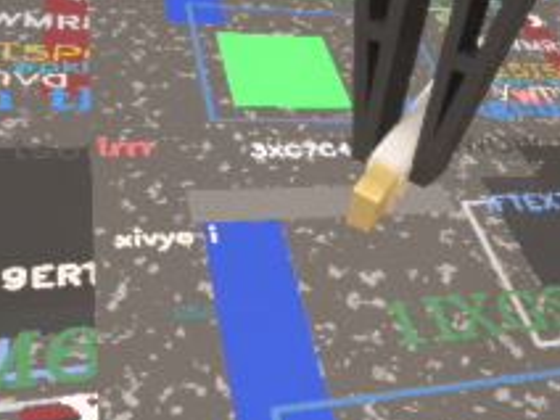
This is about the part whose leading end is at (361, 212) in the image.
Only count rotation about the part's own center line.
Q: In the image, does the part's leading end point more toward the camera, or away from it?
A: Toward
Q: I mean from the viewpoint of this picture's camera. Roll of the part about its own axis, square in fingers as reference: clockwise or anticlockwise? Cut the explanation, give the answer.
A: Clockwise
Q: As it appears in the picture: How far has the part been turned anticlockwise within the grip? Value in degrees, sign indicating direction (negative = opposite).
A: -8
